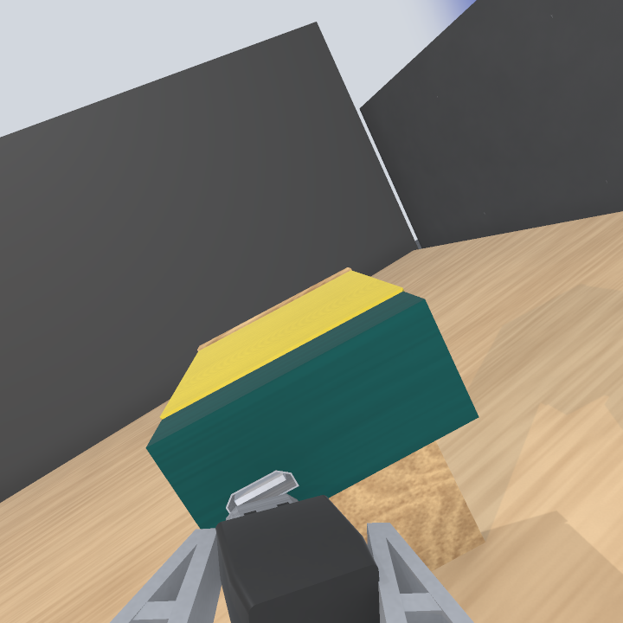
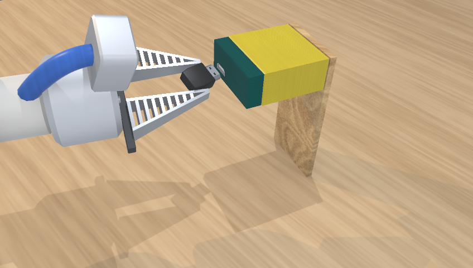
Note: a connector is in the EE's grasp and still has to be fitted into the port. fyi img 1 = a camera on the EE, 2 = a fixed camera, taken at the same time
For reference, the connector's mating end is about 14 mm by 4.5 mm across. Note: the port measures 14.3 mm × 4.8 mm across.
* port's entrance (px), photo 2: (220, 68)
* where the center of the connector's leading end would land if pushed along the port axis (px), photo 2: (220, 69)
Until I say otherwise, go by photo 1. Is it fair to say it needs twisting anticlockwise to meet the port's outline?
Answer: Yes
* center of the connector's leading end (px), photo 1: (262, 510)
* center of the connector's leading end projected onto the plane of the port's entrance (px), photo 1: (262, 495)
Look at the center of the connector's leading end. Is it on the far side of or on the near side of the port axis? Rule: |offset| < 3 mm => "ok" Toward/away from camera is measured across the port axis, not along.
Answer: ok
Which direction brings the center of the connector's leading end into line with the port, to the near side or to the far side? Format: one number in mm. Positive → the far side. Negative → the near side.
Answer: -1
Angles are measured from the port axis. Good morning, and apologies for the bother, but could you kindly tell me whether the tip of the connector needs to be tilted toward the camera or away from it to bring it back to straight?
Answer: Toward
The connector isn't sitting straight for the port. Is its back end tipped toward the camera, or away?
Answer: Toward
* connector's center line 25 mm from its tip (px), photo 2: (191, 81)
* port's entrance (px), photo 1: (260, 492)
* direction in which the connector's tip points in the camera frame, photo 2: [0.73, -0.40, 0.56]
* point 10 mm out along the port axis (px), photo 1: (259, 526)
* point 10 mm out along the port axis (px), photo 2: (209, 71)
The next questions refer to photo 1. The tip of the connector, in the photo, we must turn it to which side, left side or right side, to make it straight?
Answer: right
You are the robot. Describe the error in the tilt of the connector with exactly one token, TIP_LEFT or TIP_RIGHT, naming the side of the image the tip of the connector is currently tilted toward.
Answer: TIP_LEFT
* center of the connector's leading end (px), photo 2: (215, 71)
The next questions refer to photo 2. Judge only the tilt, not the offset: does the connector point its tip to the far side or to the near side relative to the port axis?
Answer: far side
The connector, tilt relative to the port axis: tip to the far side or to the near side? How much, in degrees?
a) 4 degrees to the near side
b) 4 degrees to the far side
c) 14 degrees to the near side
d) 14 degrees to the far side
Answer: d
